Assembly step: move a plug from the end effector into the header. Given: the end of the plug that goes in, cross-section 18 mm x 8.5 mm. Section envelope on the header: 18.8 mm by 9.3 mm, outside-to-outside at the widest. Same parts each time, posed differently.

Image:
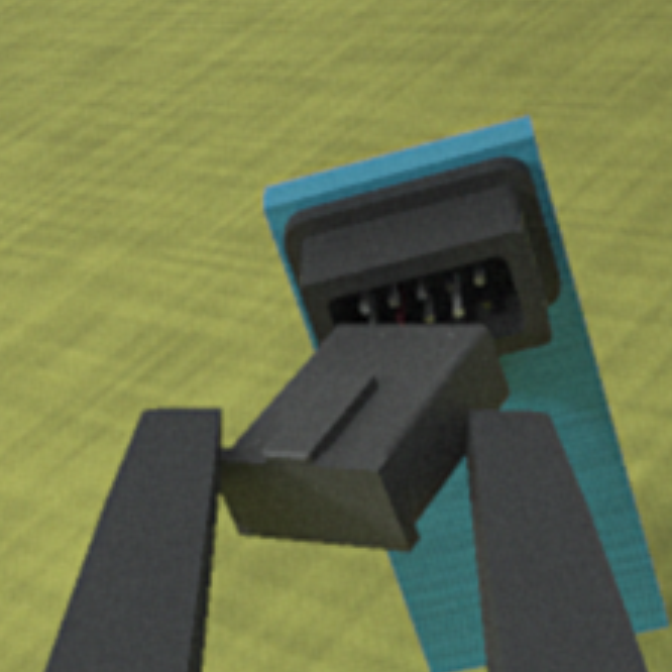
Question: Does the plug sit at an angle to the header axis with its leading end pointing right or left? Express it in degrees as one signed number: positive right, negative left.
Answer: 30

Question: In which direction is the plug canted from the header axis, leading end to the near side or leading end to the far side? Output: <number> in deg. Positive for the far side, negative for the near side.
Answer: -6

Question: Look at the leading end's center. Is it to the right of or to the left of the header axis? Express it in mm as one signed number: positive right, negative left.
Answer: -0.7

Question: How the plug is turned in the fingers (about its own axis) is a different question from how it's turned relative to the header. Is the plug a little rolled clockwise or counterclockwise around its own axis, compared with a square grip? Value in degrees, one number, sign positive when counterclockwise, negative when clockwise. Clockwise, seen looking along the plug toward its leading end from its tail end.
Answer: 22

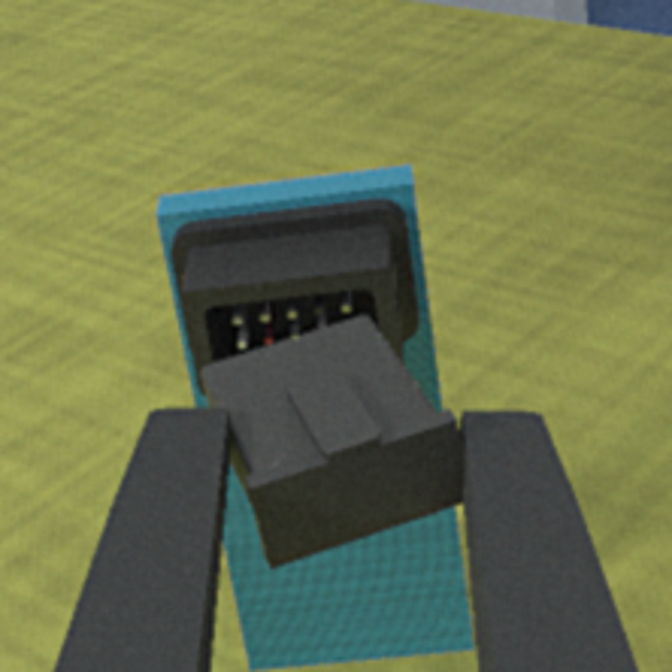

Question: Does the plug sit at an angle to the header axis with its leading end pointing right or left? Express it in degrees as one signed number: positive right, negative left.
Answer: -17

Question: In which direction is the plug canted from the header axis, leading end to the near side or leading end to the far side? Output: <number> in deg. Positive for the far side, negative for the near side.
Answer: 4

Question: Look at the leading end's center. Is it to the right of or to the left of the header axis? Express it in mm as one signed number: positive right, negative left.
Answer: 0.1

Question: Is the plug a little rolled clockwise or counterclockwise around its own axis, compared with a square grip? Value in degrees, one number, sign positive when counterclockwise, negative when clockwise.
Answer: 11
